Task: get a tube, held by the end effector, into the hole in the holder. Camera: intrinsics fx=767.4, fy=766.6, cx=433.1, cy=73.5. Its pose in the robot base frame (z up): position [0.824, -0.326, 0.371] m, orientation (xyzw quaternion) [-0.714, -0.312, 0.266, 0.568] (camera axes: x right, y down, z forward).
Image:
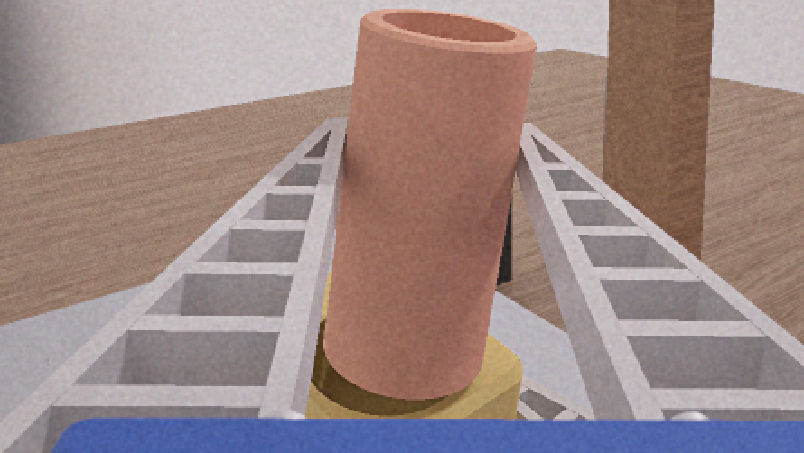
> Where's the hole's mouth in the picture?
(384, 354)
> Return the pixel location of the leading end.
(403, 346)
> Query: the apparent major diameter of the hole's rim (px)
161 px
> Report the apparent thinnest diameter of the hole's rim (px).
112 px
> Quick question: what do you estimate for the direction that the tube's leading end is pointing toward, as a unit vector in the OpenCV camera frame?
[-0.13, 0.96, 0.24]
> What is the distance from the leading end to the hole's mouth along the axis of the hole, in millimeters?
2.4 mm
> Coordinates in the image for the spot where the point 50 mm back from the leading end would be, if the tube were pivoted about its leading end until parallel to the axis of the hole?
(422, 159)
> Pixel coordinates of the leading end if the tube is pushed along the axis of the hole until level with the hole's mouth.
(403, 354)
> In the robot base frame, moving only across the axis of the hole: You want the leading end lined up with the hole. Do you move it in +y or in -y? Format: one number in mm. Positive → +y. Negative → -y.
-3.5
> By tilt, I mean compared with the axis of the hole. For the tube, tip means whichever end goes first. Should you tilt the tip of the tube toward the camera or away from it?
away
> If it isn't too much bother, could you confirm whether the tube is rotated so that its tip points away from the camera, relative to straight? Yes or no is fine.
No
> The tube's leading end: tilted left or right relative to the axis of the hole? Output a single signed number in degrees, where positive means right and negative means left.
-2
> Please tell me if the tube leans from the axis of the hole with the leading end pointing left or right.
left
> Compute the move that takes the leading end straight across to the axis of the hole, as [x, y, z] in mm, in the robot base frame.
[-2.7, -3.5, 0.5]
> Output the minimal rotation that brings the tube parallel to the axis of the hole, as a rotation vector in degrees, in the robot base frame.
[6, 3, -1]
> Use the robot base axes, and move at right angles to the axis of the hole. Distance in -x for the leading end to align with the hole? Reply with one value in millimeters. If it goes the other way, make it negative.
+2.7
